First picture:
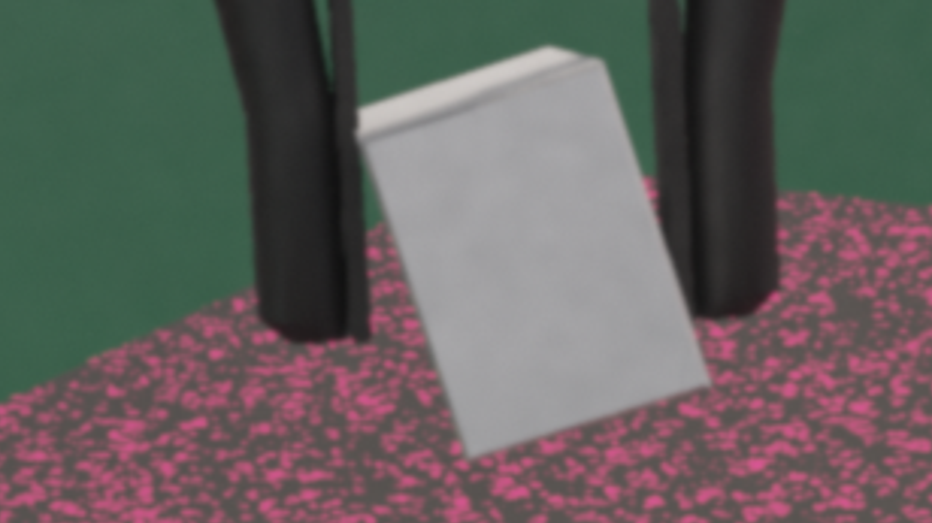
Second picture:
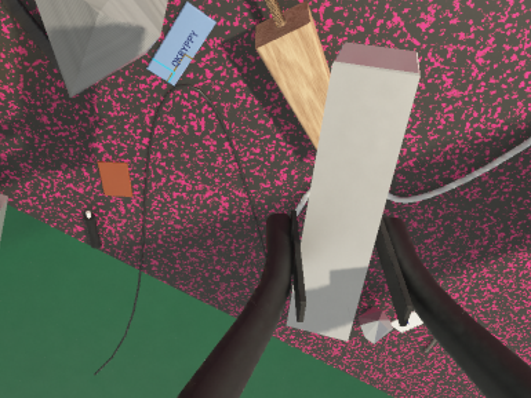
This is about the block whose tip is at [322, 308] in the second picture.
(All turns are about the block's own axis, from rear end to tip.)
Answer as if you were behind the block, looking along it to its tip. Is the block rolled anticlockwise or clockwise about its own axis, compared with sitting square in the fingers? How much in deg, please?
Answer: clockwise, 15°

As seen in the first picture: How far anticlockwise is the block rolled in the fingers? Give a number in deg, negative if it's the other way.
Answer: +15

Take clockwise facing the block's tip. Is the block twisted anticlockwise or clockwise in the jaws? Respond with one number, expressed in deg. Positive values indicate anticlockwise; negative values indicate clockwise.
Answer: +15
